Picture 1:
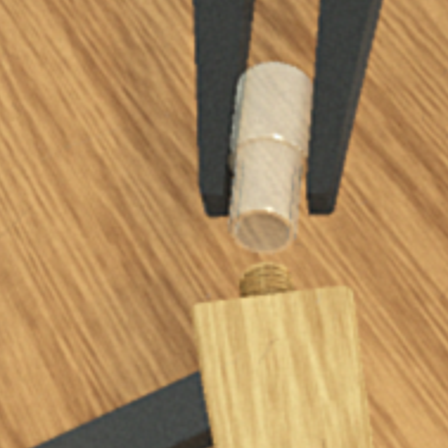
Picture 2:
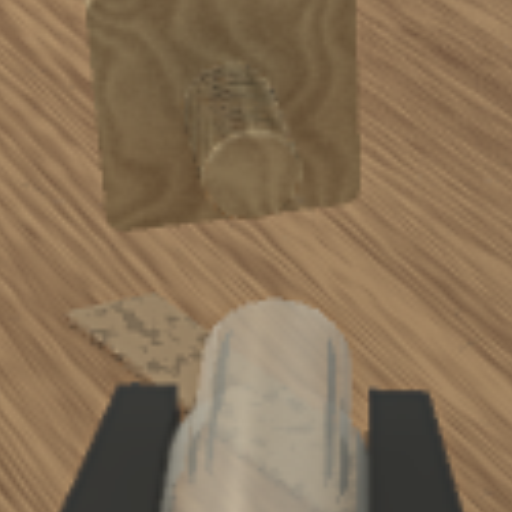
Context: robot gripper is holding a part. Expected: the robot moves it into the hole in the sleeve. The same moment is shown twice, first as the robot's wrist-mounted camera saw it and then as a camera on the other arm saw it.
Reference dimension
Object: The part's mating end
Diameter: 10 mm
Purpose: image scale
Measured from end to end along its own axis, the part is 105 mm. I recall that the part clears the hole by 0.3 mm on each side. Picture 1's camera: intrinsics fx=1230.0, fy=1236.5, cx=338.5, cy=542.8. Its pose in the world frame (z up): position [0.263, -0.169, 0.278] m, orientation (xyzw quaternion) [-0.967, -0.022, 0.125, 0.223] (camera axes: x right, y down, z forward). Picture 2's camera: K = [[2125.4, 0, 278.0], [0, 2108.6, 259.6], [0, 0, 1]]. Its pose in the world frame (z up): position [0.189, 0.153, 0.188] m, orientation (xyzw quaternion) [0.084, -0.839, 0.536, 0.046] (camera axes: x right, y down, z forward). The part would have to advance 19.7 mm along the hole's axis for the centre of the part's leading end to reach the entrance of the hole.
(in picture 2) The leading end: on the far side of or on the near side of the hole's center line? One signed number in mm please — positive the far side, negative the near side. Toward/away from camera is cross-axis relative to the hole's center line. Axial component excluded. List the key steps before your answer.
Picture 2: leading end at (252, 177), hole at (277, 362)
Picture 1: leading end at (265, 280), hole at (262, 232)
Let g be the gap along the axis, d the offset away from picture 2's camera, and s the offset to the right in picture 2
s ≈ -3.8 mm
In picture 2 it looks 17.6 mm out along the axis: 0.5 g - 0.87 d - 0.02 s = 17.6
In picture 1 it looks 8.4 mm out along the axis: 0.75 g + 0.64 d + 0.18 s = 8.4
Solving: g = 19.7 mm, d = -8.8 mm
Final answer: -8.8
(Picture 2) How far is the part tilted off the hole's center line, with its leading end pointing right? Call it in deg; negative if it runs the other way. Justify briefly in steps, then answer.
Leading end at (252, 177)
30 mm back along its center line: (209, 48)
If it were straight, that would be at (265, 62)
The difference has a component of 57.1 px left
At about 9.29 px/mm, that's 57.1 / 9.29 = 6.1 mm
Its tail end leans asin(6.1 / 30) = 12° that way, so its leading end points right
Final answer: 12
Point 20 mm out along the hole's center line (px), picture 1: (254, 314)
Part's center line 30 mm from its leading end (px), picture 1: (286, 411)
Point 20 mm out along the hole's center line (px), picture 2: (284, 261)
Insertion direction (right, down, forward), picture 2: [-0.04, 0.45, -0.89]
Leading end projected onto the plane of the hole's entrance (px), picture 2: (241, 270)
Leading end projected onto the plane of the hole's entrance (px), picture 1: (272, 198)
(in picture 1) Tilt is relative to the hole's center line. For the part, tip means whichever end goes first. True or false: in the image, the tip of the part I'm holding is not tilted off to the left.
False
